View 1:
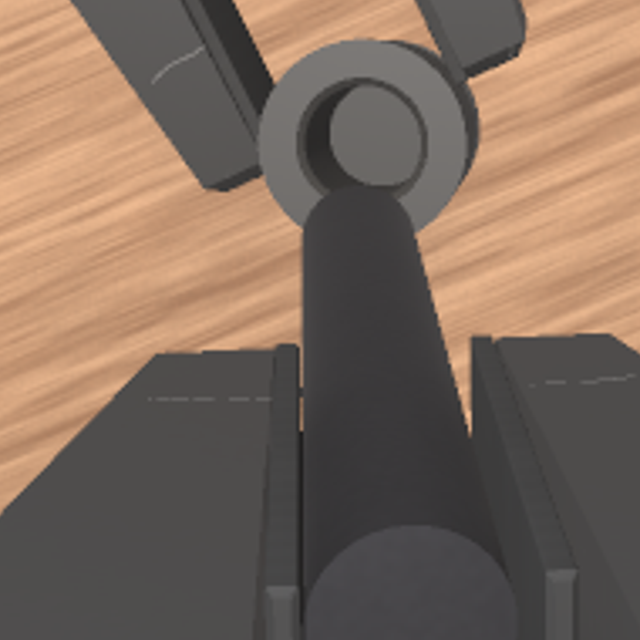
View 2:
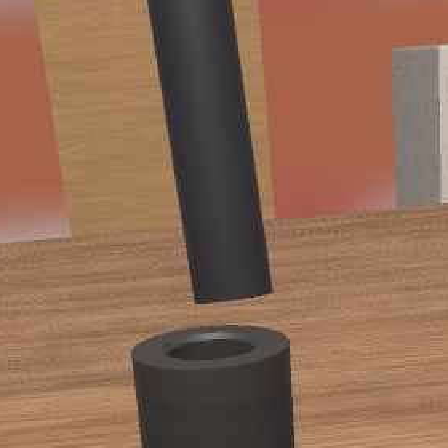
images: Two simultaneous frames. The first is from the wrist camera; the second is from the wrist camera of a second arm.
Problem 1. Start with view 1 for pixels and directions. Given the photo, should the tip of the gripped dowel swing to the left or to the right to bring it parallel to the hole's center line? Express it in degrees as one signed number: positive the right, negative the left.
8
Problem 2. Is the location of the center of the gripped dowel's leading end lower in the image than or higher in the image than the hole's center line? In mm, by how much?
Lower, 9.0 mm
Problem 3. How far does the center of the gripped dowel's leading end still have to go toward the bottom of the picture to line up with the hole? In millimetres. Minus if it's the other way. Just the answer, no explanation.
-9.0
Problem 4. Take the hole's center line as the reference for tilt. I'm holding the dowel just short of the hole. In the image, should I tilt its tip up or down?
Down
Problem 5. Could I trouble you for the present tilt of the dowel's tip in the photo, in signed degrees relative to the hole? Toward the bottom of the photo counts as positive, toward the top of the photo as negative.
-7°
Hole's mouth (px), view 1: (362, 144)
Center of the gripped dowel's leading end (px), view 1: (358, 241)
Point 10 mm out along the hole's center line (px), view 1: (351, 149)
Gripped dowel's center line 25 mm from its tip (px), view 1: (367, 309)
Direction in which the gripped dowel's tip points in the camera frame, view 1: [-0.11, -0.19, 0.98]
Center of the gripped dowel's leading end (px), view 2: (233, 298)
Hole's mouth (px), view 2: (210, 345)
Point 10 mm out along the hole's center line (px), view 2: (204, 268)
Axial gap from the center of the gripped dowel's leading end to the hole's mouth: 4.1 mm
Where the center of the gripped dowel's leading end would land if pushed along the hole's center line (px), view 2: (236, 327)
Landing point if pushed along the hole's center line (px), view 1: (362, 236)
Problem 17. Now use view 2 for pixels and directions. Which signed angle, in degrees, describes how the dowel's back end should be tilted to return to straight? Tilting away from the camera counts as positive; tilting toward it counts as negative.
-9°
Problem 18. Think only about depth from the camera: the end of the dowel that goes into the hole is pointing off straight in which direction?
Toward the camera
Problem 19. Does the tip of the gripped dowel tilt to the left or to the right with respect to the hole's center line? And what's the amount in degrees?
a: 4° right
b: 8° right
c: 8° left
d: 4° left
a
